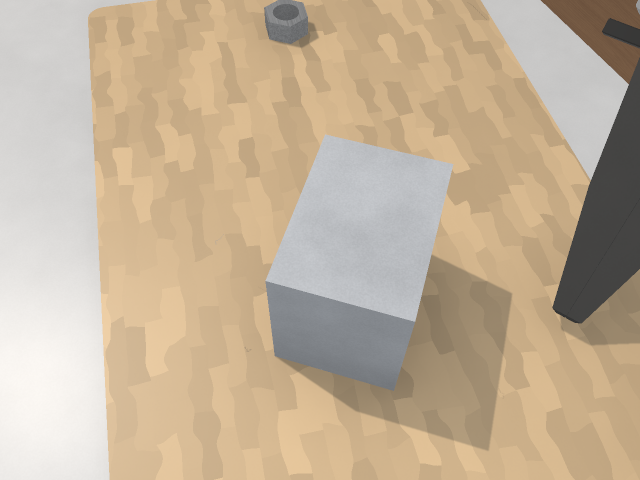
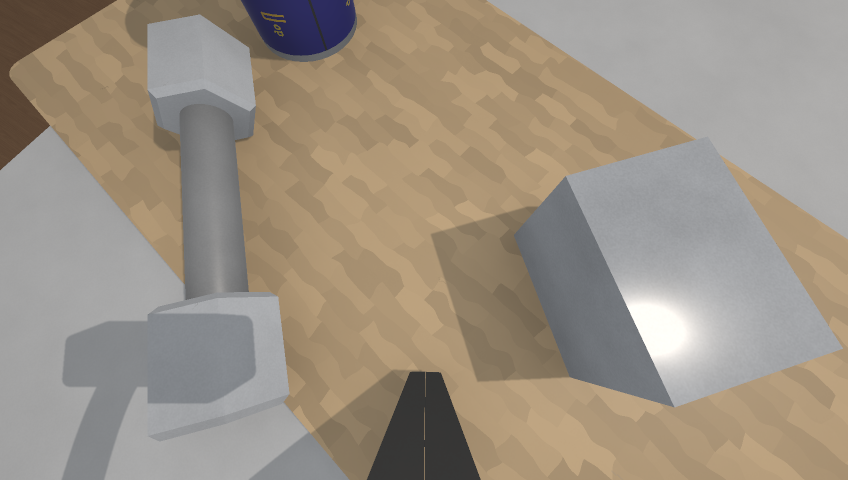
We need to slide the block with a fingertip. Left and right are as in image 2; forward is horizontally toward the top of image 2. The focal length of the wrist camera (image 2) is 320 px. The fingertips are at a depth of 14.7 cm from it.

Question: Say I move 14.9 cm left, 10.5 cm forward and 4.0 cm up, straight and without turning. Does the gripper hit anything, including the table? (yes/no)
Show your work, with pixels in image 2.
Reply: Path of the gripper's tip: (425, 381) to (84, 132)
Height above the table: 0.8 cm to 4.8 cm
After 7.3 cm, a finger hits the dumbbell at (278, 303).
Answer: yes

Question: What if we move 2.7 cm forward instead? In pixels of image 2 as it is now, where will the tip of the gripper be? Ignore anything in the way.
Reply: (425, 321)

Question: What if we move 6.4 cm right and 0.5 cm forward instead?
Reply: (563, 370)

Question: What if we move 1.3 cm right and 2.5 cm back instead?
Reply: (454, 441)

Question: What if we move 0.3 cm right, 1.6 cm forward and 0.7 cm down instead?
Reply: (430, 344)

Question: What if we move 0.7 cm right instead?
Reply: (440, 381)
